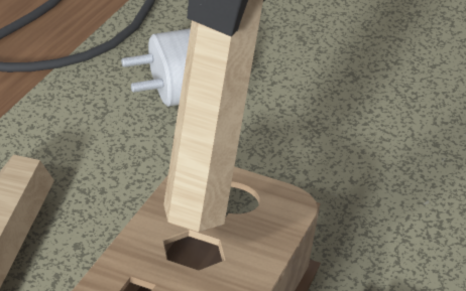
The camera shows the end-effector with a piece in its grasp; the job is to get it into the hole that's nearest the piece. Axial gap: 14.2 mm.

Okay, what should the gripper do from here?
Tilt the piece's rear end 4 deg toward the viewer, pivoting on its tip. Shift the piece 0.18 cm to the right and 0.05 cm toward the viewer. Then push it straight in.

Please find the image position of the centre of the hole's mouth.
[193, 249]

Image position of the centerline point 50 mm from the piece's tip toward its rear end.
[213, 96]

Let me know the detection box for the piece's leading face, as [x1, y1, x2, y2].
[167, 202, 219, 231]

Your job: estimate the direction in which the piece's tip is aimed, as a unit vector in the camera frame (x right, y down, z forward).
[-0.15, 0.91, 0.39]

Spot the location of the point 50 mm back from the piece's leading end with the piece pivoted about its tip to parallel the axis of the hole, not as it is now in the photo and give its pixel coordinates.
[209, 100]

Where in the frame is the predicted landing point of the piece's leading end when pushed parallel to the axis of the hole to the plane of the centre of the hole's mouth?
[189, 248]

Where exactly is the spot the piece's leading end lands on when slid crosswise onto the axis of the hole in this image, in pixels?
[198, 218]
